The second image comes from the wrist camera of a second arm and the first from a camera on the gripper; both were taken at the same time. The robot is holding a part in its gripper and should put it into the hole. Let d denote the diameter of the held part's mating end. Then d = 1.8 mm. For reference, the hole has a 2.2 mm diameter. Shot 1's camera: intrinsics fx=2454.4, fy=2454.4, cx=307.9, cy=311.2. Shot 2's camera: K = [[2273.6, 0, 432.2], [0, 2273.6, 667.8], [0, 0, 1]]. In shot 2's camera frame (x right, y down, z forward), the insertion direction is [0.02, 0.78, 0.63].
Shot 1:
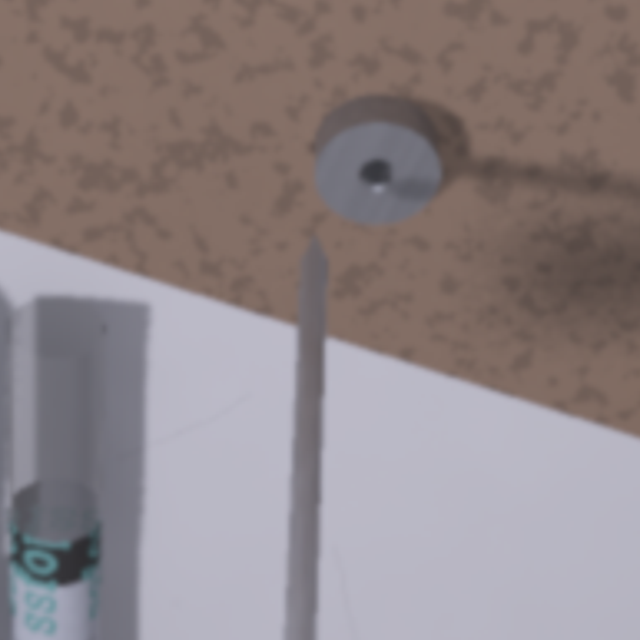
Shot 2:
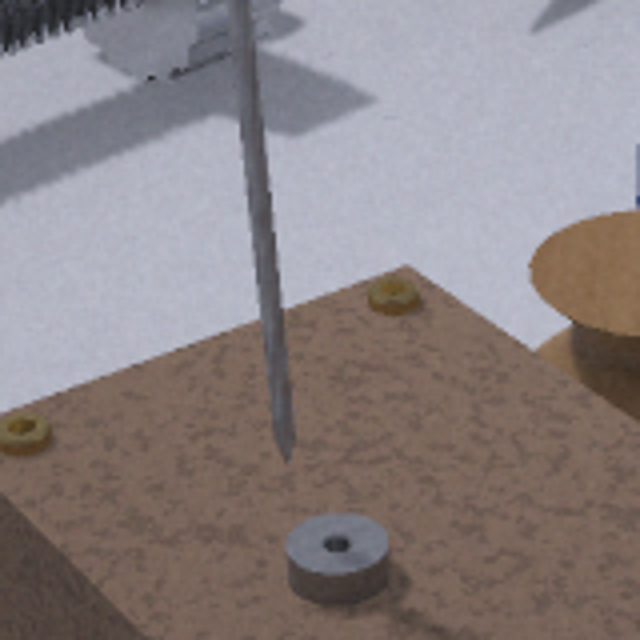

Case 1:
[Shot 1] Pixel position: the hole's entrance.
(377, 174)
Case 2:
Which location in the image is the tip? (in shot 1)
(315, 236)
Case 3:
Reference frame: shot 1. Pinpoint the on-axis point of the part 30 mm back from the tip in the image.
(303, 563)
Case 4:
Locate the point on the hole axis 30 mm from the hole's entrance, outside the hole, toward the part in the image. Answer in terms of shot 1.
(388, 475)
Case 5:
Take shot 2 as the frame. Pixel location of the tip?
(288, 465)
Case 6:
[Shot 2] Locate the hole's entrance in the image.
(337, 542)
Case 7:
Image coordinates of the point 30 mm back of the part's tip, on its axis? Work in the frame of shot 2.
(252, 128)
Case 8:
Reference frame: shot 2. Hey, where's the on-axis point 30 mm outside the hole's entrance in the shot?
(318, 219)
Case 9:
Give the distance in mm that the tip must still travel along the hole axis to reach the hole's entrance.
6.5 mm
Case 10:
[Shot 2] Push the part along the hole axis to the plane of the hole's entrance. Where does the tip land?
(292, 529)
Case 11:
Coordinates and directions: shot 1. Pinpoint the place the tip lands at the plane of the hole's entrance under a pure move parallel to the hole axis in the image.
(315, 178)
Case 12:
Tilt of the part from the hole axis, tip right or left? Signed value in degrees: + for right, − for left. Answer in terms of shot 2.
2
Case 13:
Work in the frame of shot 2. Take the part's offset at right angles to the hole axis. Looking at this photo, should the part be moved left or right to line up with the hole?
It should be moved right.
